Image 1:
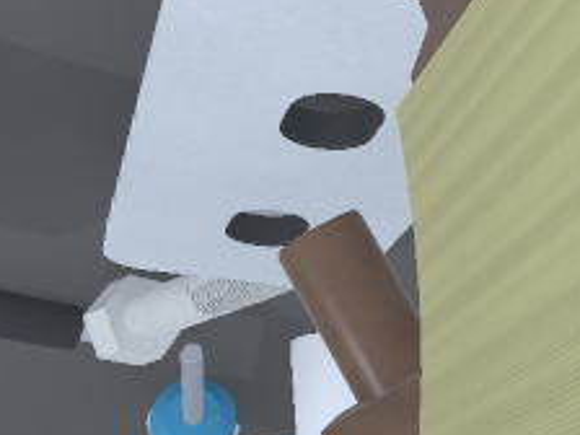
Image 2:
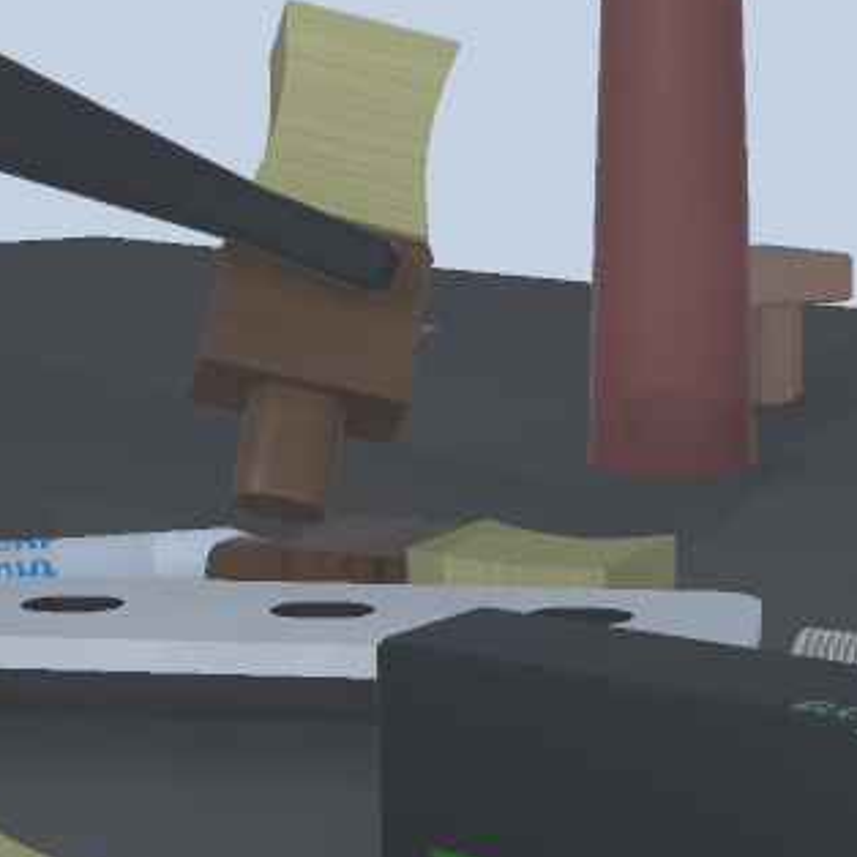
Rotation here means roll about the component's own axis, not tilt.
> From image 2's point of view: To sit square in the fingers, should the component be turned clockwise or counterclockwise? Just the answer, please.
clockwise
